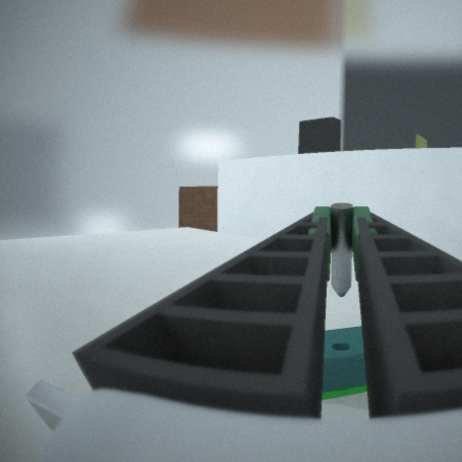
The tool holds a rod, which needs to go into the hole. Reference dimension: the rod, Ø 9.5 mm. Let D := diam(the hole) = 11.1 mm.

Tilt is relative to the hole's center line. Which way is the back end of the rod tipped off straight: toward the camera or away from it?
The back end is tipped toward the camera.
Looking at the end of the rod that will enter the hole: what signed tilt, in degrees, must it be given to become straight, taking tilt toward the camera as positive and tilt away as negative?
19°
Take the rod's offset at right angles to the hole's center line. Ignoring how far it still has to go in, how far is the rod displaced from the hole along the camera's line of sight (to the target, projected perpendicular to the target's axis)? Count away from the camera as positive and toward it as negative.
-16 mm
